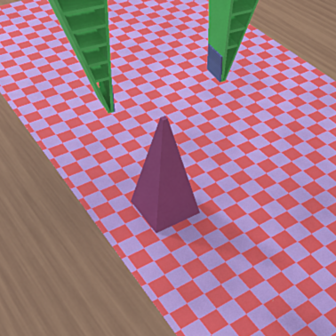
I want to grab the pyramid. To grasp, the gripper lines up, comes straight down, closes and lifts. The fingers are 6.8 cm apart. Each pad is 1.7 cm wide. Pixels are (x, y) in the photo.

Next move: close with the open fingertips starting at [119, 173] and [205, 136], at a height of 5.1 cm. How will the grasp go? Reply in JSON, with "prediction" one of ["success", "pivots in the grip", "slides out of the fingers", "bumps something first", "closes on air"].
{"prediction": "success"}
